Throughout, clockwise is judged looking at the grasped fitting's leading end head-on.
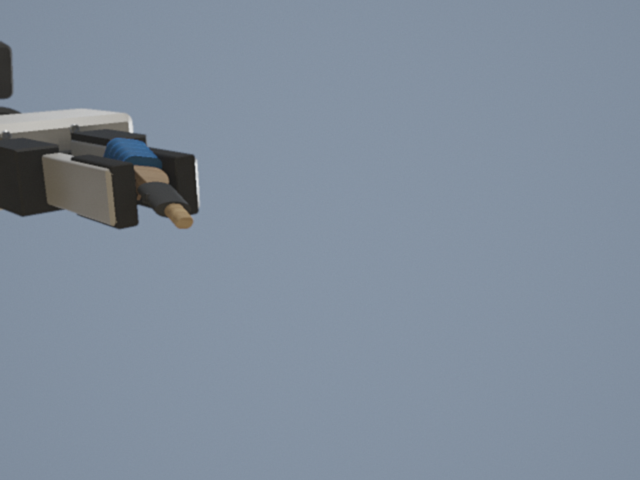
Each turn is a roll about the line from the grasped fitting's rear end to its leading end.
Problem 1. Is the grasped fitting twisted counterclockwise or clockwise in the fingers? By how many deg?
12° clockwise

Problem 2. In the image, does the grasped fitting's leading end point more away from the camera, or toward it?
Toward

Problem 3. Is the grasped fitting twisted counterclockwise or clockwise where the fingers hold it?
Clockwise
